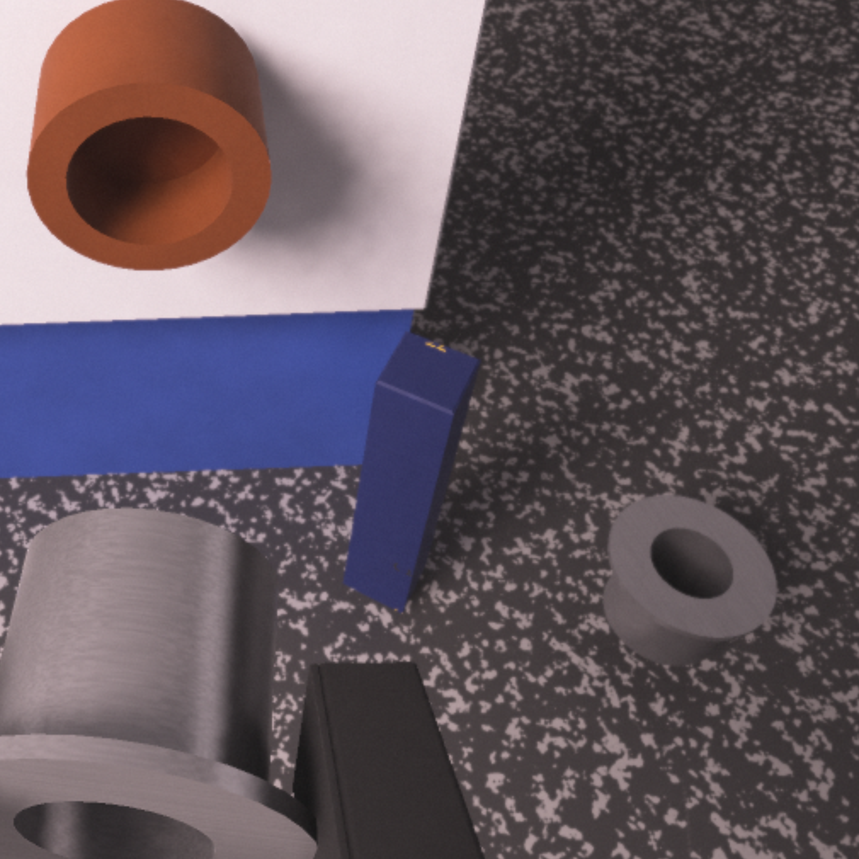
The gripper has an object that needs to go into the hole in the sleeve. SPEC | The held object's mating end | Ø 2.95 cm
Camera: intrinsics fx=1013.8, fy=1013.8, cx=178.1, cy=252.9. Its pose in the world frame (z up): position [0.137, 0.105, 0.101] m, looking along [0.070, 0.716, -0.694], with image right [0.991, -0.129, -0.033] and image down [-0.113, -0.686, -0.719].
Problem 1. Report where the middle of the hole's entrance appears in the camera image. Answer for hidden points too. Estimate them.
(149, 184)
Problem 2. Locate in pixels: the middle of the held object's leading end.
(151, 577)
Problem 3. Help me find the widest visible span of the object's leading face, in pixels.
253 px
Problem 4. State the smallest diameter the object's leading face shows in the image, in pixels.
124 px
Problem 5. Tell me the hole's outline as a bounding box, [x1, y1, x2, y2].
[65, 117, 231, 244]
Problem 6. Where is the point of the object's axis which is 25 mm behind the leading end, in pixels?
(118, 810)
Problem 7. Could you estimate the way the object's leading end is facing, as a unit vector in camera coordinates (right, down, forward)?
[0.11, -0.69, 0.71]
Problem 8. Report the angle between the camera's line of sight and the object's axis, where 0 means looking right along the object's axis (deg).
62°
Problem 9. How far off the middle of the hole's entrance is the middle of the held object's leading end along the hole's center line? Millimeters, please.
80.0 mm
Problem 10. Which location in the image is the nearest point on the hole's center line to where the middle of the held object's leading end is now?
(150, 608)
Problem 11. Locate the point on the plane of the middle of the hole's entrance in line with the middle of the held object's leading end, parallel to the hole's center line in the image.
(150, 150)
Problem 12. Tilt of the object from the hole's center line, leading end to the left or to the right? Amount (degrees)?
Right, 8°
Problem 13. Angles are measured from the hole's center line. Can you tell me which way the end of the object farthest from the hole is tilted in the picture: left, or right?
Left
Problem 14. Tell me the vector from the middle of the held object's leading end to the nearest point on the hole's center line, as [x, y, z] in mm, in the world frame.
[-0.5, 0.1, -7.6]
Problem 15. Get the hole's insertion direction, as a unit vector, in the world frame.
[0.11, 0.99, 0.00]
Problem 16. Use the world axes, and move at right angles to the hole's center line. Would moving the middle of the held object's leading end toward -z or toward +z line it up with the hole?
-z
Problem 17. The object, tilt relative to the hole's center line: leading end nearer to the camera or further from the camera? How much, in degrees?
0°
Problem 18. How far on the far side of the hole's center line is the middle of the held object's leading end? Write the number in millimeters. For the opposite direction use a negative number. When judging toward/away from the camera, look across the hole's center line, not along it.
-7.6
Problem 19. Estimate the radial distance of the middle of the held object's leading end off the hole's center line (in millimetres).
7.6 mm
